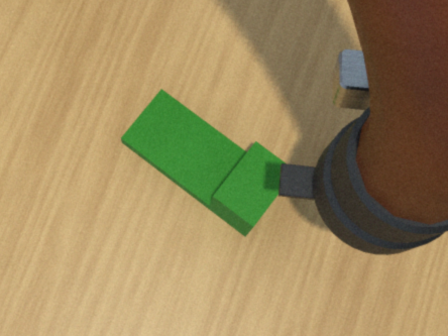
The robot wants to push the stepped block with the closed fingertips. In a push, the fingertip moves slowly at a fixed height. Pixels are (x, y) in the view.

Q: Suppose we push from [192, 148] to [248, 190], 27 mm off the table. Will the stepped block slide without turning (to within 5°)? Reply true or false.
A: true

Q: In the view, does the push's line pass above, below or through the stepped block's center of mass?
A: Through it
